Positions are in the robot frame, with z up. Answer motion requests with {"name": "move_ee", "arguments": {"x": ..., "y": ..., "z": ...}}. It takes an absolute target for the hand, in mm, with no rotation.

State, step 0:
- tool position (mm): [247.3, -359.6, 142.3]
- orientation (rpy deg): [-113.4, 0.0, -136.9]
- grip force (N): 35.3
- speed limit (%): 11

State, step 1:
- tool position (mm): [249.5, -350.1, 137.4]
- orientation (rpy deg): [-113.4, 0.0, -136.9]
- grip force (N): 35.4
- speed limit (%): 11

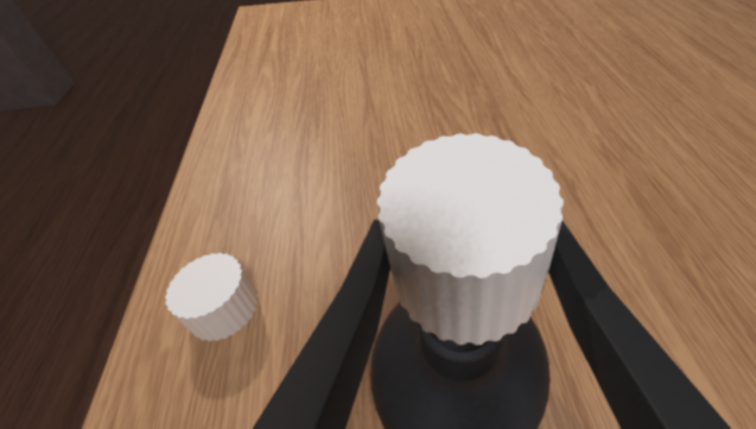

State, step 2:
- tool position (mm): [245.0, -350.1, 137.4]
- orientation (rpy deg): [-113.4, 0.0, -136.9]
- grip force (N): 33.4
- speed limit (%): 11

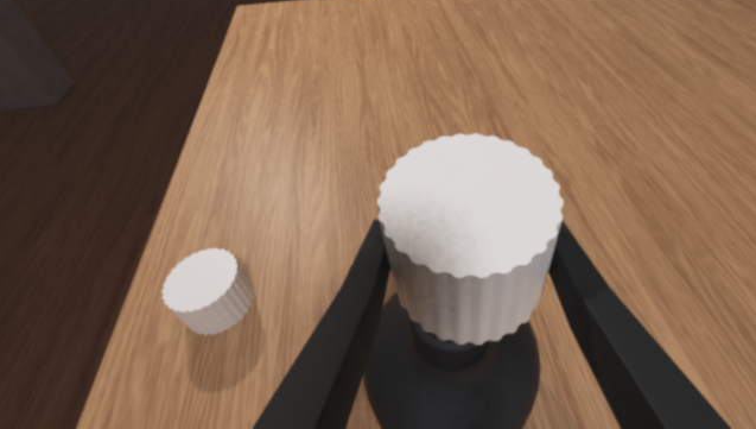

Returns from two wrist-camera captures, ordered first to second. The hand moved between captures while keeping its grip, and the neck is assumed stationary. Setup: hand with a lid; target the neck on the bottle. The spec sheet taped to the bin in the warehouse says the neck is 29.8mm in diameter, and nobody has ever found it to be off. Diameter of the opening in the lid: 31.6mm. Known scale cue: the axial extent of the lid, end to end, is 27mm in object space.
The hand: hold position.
{"name": "move_ee", "arguments": {"x": 245.0, "y": -350.1, "z": 137.4}}
